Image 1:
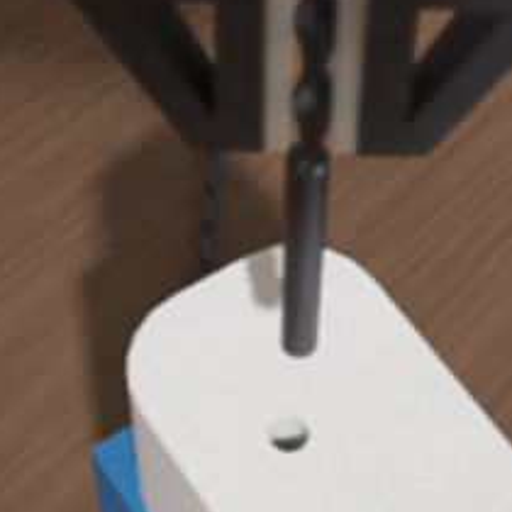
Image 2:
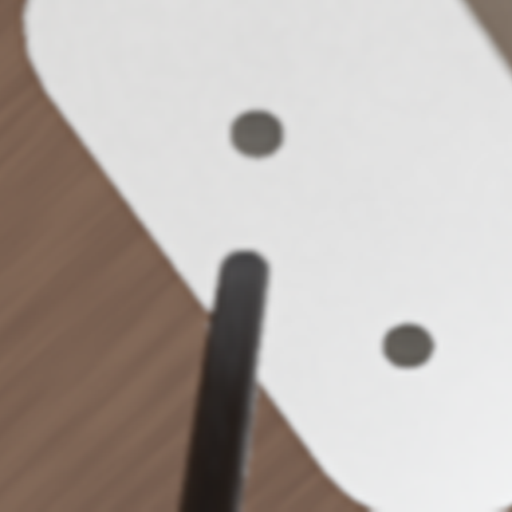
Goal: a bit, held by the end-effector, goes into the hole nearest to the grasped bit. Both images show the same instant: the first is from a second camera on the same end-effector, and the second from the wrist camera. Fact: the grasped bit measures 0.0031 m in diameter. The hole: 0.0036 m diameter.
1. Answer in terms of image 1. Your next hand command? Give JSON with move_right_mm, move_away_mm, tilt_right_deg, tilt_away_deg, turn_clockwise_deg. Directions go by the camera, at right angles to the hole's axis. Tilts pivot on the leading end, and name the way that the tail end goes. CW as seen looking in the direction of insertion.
{"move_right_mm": -0.5, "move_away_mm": 0.1, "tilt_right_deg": 0, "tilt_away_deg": 0, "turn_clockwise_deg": 0}
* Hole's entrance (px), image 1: (288, 434)
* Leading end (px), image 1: (298, 343)
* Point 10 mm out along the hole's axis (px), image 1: (291, 374)
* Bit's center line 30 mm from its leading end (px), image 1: (310, 102)
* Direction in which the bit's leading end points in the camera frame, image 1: [-0.03, 0.64, 0.77]
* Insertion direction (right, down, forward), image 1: [-0.03, 0.64, 0.77]
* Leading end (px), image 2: (245, 268)
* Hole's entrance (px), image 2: (256, 134)
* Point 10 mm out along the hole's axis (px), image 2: (243, 221)
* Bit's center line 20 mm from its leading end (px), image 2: (212, 492)
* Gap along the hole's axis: 15 mm
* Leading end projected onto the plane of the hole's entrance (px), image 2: (264, 135)
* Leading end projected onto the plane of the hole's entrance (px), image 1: (294, 435)
